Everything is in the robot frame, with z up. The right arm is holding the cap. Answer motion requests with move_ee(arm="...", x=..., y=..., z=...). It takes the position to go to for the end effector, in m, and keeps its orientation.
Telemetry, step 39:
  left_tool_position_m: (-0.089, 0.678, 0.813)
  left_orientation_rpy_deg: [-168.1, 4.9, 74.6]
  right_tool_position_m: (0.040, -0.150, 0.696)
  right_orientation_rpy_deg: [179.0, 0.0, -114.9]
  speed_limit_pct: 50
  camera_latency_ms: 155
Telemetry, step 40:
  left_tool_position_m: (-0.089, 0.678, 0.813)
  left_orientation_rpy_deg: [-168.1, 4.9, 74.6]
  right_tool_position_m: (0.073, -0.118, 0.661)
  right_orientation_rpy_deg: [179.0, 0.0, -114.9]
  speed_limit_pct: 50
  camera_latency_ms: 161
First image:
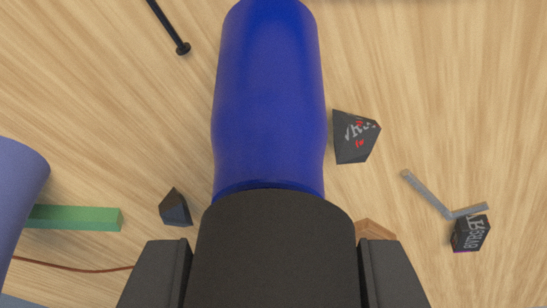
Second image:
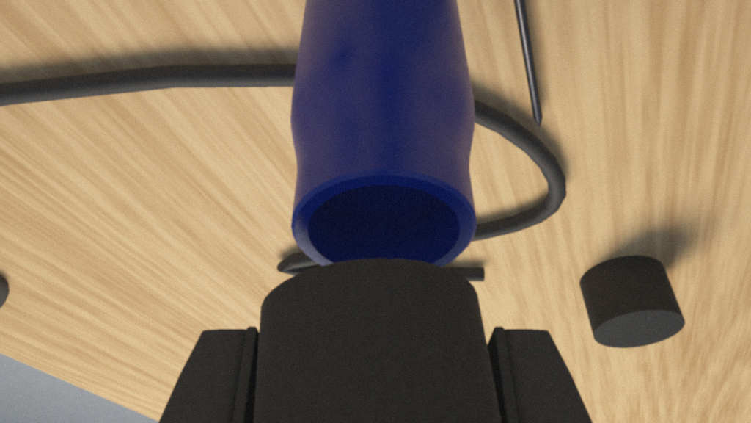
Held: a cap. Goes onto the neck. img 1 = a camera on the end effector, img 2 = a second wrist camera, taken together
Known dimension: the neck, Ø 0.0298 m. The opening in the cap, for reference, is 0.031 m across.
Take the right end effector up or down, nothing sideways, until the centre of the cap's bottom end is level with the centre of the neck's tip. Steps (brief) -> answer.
Now at (0.073, -0.118, 0.661)
Move by (0.000, 0.000, -0.009)
x: 0.073 + 0.000 = 0.073
y: -0.118 + 0.000 = -0.118
z: 0.661 - 0.009 = 0.652
Answer: move_ee(arm="right", x=0.073, y=-0.118, z=0.652)
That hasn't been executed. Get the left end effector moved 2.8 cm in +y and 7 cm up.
move_ee(arm="left", x=-0.089, y=0.706, z=0.883)
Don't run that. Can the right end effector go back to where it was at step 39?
move_ee(arm="right", x=0.040, y=-0.150, z=0.696)
